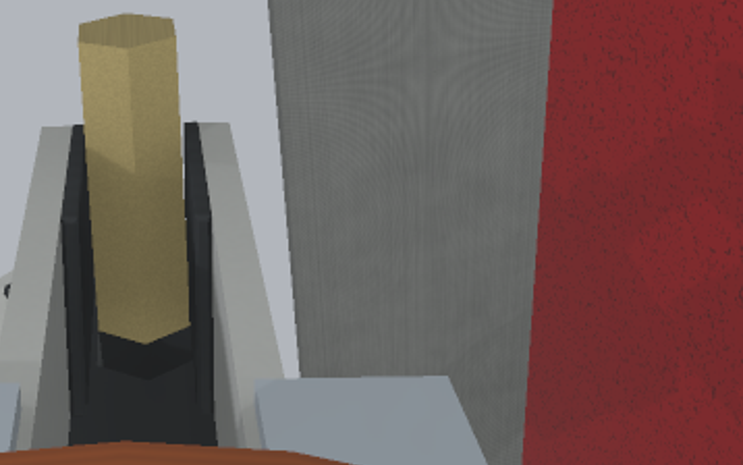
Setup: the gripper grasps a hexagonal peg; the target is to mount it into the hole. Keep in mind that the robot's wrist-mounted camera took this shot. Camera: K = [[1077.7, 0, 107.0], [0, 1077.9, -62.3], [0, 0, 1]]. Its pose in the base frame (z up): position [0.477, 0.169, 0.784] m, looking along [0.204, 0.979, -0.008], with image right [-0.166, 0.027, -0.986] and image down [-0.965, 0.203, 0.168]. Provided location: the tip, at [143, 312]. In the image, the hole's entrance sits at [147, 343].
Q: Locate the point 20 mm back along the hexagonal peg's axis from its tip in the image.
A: [134, 159]

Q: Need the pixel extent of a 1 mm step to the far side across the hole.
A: 4.9

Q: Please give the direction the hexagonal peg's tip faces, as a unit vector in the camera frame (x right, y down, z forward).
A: [0.06, 0.97, 0.24]

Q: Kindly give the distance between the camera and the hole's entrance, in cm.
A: 14.3 cm

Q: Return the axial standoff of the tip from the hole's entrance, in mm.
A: 6.2

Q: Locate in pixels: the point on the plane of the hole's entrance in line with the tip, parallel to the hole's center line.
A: [148, 357]

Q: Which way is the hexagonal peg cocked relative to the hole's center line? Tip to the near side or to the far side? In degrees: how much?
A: 0°

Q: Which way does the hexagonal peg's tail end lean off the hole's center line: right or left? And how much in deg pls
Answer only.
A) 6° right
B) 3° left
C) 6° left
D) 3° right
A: D

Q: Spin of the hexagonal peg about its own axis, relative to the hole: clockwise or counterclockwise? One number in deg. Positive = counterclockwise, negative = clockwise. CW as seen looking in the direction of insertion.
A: 1

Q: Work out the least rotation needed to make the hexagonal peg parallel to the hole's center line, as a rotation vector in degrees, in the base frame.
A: [-1, -2, 0]

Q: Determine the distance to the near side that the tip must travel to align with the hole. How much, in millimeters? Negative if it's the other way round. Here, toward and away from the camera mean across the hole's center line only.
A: -2.9

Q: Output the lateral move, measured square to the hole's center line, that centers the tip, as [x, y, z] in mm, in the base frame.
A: [1.3, 2.6, -0.1]

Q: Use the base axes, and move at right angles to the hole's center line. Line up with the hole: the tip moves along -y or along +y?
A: +y

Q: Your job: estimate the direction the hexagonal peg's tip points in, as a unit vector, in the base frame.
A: [-0.90, 0.43, 0.10]

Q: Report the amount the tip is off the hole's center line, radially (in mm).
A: 2.9
